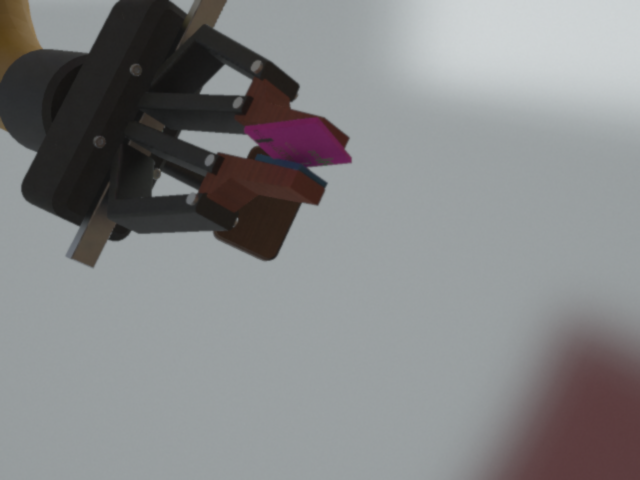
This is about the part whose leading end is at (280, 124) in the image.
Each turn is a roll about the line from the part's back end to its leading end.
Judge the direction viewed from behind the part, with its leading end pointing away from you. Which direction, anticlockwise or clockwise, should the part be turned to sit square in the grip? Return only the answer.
anticlockwise

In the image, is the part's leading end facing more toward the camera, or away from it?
toward

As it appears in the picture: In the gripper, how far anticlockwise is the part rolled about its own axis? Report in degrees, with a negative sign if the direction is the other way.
+24

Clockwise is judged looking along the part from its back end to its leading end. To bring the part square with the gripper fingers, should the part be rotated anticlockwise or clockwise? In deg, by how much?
24 deg anticlockwise
